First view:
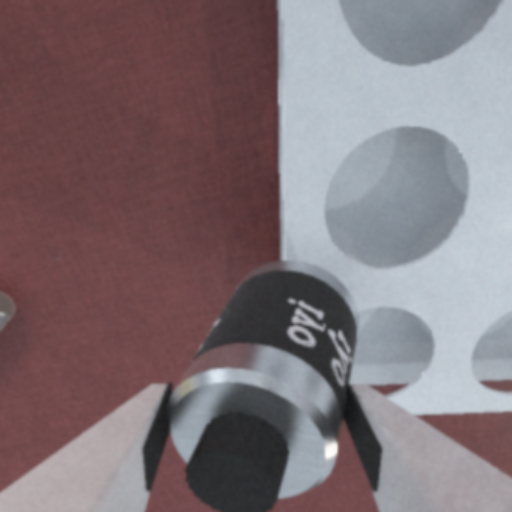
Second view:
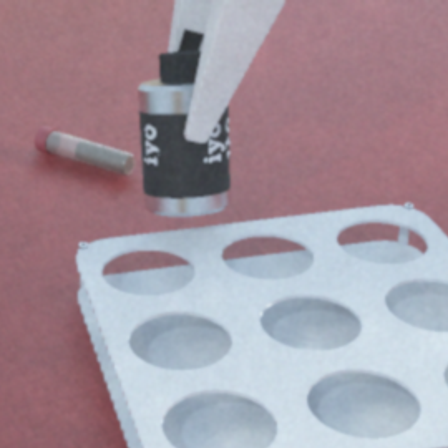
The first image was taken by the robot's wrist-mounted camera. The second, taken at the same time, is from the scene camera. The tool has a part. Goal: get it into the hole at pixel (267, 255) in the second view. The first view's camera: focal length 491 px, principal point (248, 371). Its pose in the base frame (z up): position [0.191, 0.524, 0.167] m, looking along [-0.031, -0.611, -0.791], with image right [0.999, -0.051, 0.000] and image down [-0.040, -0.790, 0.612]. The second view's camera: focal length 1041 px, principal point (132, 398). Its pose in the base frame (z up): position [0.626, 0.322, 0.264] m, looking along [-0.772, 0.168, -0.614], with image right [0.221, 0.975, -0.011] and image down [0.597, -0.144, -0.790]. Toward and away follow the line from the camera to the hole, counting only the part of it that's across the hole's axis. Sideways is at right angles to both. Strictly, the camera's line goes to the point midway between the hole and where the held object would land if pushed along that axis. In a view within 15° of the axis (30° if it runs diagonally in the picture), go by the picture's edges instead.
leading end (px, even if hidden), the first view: (294, 317)
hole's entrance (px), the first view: (396, 204)
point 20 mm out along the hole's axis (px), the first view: (414, 230)
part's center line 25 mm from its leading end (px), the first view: (276, 363)
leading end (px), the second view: (187, 207)
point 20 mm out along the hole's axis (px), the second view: (270, 216)
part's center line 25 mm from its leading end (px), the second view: (185, 153)
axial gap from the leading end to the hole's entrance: 13 mm
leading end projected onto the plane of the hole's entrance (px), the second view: (186, 231)
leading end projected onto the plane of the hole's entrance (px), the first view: (291, 297)
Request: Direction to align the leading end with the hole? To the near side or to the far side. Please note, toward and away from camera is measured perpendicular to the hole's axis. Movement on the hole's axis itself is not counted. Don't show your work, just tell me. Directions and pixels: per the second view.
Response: near side
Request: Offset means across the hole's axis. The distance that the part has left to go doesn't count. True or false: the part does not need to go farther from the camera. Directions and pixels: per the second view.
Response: True
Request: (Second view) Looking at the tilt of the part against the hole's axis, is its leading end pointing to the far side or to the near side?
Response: near side
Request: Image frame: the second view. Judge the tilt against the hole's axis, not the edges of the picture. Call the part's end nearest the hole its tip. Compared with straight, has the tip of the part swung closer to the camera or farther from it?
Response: closer
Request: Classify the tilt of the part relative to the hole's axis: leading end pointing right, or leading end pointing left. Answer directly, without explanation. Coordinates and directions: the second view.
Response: right
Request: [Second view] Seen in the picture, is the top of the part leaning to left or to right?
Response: left
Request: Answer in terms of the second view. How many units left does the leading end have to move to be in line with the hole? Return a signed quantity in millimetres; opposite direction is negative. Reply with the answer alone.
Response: -38
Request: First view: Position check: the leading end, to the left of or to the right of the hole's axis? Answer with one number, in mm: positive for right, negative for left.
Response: -40
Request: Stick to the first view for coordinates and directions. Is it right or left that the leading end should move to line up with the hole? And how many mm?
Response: right, 40 mm
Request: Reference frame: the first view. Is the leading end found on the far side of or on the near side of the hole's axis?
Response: far side
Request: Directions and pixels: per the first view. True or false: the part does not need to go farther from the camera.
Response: True
